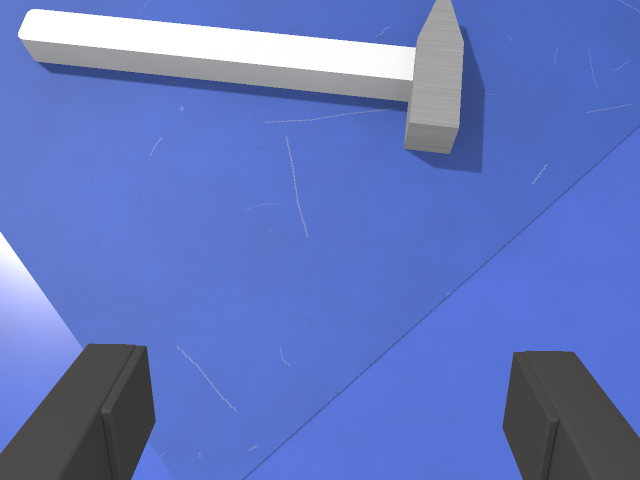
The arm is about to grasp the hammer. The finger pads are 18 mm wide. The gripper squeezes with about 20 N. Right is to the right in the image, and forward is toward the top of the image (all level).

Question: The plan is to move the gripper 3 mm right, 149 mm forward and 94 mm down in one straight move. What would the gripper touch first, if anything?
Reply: The hammer

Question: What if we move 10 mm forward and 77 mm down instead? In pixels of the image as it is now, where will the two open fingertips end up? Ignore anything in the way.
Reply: [221, 391] and [435, 394]

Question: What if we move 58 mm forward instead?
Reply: [180, 127] and [475, 130]

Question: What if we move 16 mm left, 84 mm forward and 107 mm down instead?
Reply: [206, 221] and [370, 223]

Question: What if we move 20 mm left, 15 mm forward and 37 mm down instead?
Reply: [122, 348] and [383, 352]

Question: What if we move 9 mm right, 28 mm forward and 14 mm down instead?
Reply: [219, 272] and [512, 276]

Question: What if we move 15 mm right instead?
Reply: [231, 383] and [587, 389]

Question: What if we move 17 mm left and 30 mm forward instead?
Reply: [89, 242] and [410, 246]
